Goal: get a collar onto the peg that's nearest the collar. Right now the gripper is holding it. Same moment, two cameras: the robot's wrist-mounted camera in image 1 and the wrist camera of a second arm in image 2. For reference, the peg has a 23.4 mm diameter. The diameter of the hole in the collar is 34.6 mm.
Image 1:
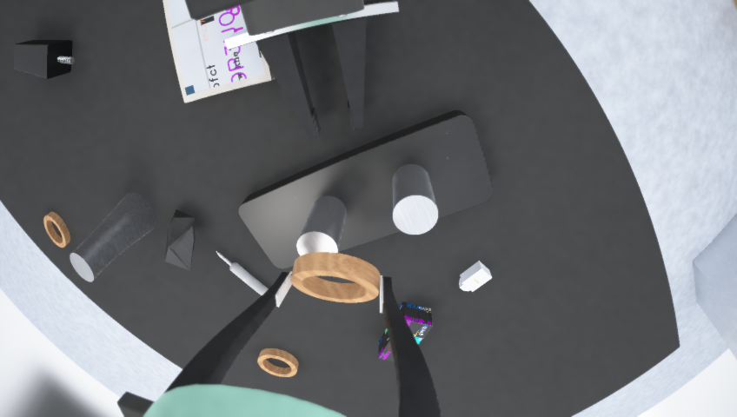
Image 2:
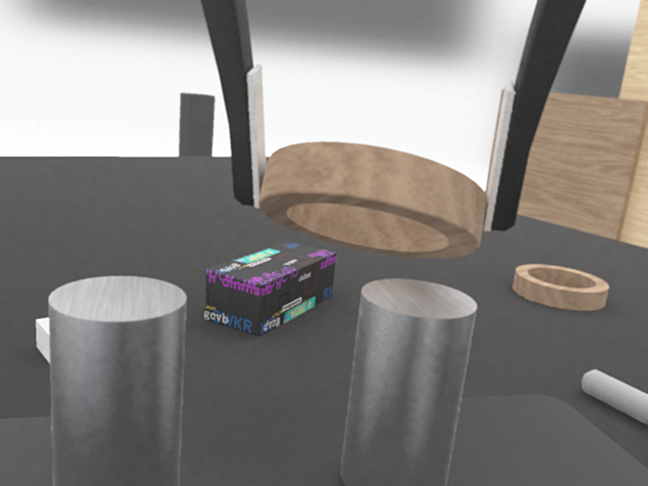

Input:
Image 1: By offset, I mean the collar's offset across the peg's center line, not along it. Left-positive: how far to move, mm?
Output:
13.8 mm
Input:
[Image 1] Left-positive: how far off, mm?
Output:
-13.8 mm
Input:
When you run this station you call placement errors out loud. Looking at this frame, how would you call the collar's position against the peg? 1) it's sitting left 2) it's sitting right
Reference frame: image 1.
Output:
2
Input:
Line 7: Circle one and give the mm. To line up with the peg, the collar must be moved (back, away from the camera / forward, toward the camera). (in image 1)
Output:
Forward, toward the camera, 2.5 mm
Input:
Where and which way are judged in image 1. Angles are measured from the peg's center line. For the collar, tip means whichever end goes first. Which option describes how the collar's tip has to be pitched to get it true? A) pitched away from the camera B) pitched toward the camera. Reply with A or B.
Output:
A
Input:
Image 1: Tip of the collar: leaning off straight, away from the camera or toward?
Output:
Toward
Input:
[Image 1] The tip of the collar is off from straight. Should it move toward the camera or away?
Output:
away
